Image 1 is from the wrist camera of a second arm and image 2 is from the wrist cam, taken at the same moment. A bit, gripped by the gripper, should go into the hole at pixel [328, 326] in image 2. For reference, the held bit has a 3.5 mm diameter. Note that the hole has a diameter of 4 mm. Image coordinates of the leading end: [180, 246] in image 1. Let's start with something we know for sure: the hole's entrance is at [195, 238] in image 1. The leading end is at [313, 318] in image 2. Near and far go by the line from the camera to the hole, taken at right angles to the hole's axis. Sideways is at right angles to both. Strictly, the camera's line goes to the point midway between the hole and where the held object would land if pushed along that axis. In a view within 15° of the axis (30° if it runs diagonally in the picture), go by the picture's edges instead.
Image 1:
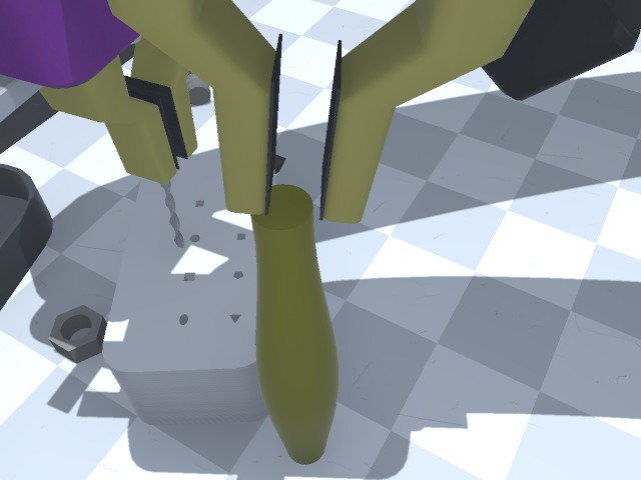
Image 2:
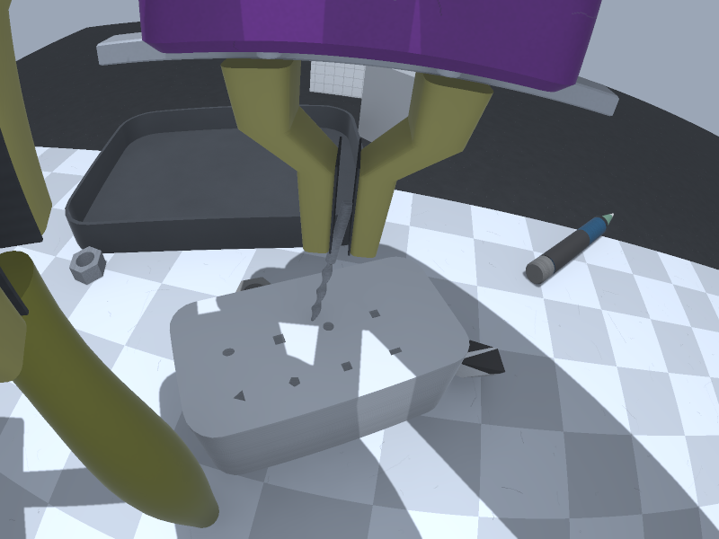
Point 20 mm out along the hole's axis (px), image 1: [185, 202]
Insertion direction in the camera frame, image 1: [0.02, 0.65, 0.76]
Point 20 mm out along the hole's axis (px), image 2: [331, 289]
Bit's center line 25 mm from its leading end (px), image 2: [328, 267]
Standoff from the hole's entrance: 0.0004 m
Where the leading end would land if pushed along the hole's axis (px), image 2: [313, 318]
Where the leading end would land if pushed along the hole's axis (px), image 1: [180, 246]
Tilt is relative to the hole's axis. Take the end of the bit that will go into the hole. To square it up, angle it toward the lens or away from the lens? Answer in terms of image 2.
Away from the lens
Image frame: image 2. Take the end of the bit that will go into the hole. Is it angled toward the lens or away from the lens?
Toward the lens
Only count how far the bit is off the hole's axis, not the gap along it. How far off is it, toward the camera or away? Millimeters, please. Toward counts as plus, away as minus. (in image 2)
-3.1 mm
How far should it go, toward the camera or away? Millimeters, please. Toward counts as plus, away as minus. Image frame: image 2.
+3.1 mm
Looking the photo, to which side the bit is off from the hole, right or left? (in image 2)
Left
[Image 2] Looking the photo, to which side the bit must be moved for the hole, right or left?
Right
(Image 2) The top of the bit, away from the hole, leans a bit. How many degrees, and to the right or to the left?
10° to the right
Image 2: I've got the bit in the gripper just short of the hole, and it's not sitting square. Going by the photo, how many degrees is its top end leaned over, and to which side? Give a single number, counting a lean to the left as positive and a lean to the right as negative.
-10°
